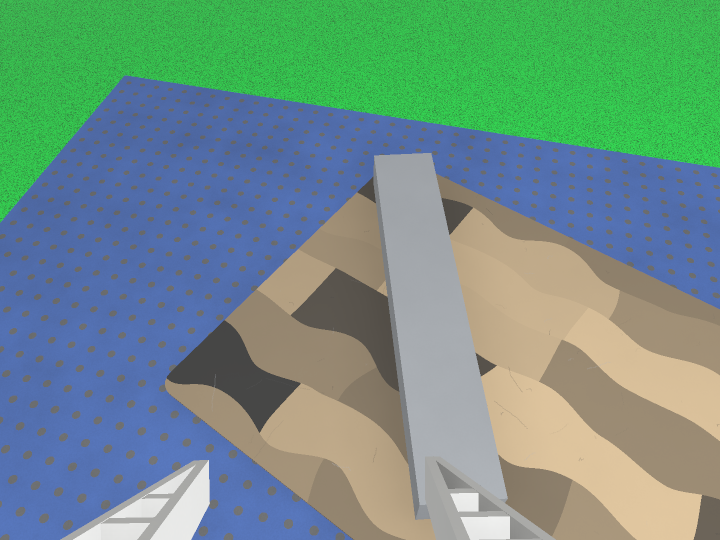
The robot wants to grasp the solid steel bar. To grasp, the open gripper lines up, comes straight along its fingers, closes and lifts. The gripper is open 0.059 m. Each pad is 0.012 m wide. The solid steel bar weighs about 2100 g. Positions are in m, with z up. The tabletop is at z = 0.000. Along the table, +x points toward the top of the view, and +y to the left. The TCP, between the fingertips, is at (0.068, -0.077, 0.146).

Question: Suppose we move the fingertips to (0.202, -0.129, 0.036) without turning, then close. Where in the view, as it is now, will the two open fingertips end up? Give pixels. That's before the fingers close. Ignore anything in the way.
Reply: (377, 304) and (481, 303)

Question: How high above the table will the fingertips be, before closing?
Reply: 0.036 m

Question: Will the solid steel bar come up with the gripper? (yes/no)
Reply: no
